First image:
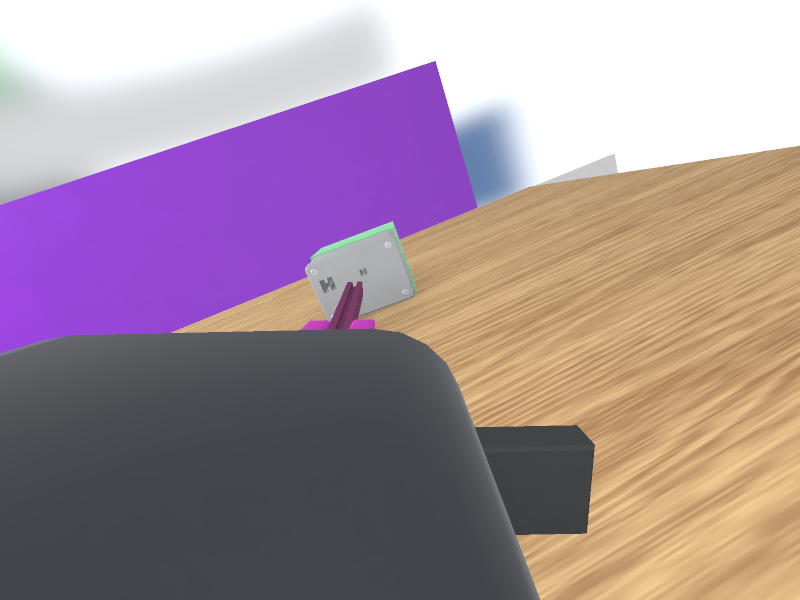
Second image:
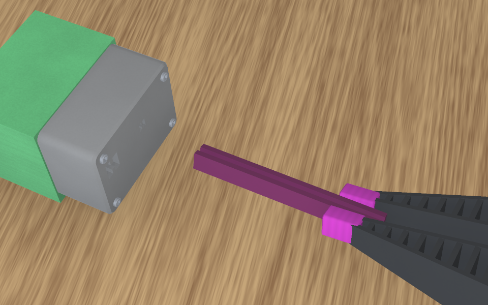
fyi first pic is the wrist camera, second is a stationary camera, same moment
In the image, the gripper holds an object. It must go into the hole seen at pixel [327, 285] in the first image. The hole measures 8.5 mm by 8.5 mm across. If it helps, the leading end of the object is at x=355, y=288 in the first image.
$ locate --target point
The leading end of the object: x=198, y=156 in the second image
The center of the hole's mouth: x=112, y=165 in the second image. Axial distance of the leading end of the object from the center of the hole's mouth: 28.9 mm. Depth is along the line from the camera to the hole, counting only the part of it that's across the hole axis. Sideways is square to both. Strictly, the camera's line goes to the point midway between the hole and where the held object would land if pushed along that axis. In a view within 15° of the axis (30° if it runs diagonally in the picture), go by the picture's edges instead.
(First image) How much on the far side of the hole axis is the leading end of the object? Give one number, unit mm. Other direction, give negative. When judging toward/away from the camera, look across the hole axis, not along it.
-13.7
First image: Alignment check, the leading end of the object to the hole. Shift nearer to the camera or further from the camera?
further
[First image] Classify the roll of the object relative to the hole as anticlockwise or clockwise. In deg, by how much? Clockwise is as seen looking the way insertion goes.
clockwise, 19°
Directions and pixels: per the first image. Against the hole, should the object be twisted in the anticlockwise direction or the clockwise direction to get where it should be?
anticlockwise
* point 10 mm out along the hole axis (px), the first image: x=325, y=289
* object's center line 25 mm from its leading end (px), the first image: x=350, y=303
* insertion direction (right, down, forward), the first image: [-0.03, -0.30, 0.95]
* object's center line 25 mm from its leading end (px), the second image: x=252, y=176
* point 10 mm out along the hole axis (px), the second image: x=133, y=174
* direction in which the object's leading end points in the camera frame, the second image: [-0.89, -0.34, 0.30]
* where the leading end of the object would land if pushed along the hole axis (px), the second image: x=138, y=133
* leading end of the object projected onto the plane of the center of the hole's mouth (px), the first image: x=359, y=276
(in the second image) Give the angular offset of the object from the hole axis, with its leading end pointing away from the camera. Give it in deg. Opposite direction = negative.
0
